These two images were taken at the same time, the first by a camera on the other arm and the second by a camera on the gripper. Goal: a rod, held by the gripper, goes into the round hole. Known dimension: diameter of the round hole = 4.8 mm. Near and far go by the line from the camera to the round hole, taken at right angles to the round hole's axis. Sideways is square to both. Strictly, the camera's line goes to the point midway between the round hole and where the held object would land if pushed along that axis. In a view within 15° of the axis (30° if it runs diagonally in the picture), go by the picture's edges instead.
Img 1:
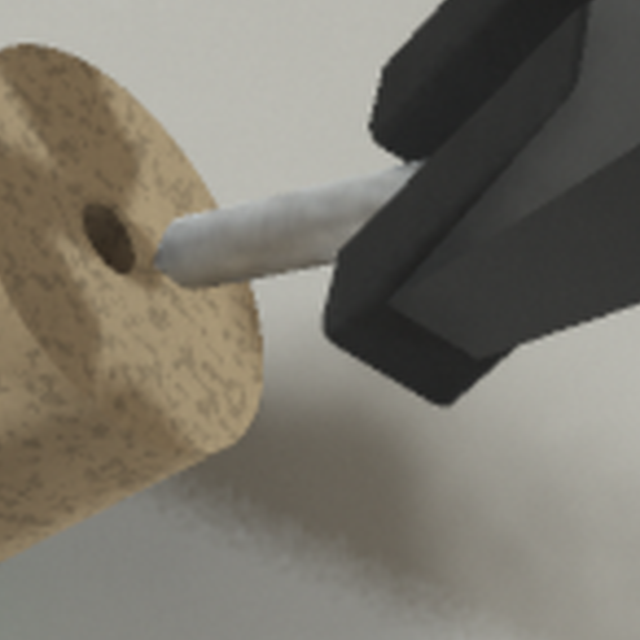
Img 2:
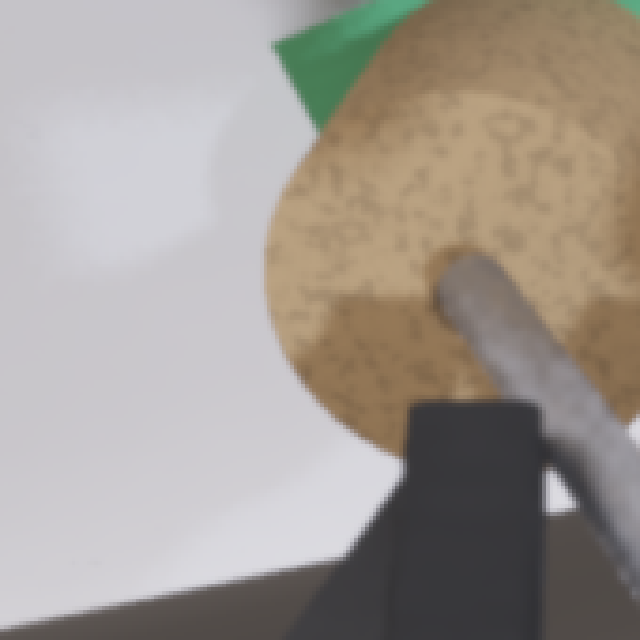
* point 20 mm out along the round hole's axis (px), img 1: (386, 75)
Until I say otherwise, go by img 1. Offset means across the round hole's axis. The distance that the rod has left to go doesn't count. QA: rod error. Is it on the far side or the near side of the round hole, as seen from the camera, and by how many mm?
Far side, 1.6 mm
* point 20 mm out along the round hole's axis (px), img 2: (406, 467)
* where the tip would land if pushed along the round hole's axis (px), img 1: (148, 268)
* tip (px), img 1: (163, 259)
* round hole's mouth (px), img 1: (113, 235)
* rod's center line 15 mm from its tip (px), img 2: (539, 380)
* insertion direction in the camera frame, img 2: [0.09, -0.48, 0.87]
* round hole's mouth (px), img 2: (469, 307)
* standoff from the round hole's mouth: 1.2 mm
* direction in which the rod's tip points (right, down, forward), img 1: [-0.61, 0.08, 0.79]
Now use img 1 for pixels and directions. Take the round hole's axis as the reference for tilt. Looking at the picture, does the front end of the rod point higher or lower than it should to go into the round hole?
higher
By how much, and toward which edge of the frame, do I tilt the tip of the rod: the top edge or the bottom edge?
10° toward the bottom edge
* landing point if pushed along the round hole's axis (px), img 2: (463, 261)
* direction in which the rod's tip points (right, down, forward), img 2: [-0.37, -0.48, 0.80]
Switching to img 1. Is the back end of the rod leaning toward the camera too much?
Yes
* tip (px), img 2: (460, 269)
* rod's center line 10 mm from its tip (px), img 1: (270, 236)
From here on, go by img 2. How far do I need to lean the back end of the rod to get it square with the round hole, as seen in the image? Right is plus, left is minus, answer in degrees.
-25°
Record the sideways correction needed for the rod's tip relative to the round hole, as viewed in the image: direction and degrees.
Right, 25°
